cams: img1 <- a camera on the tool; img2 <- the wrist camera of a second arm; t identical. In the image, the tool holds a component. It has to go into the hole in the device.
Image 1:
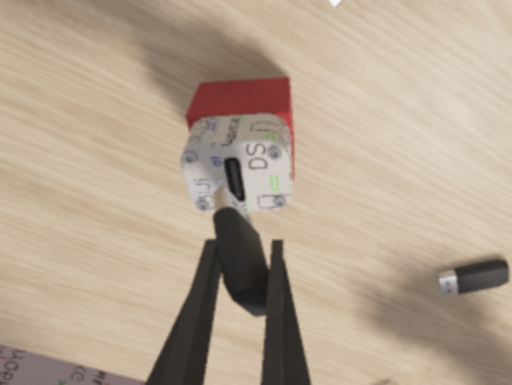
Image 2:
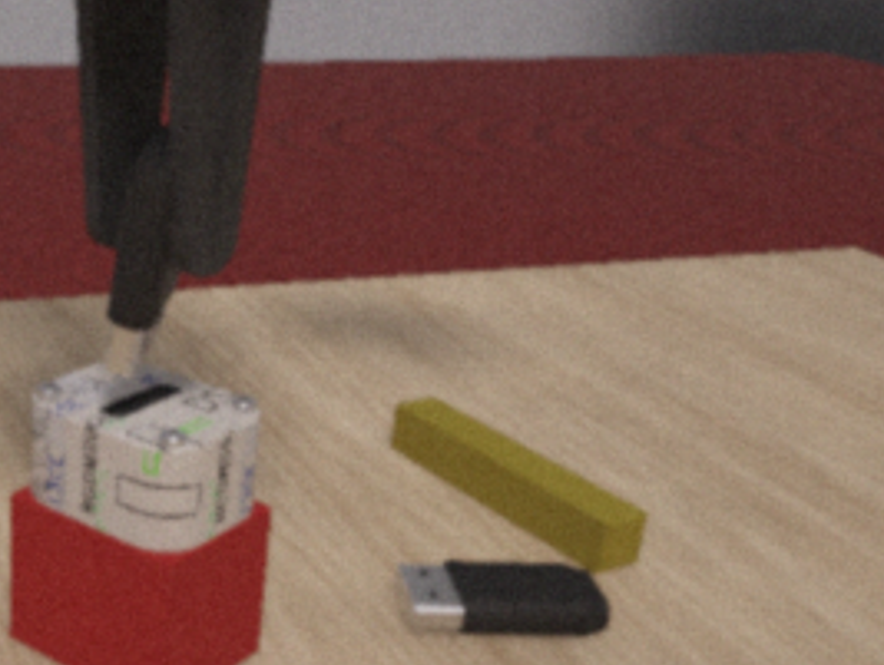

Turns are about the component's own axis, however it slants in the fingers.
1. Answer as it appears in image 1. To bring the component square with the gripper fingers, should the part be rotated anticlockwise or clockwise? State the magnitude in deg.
26° clockwise

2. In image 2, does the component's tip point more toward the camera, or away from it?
Away
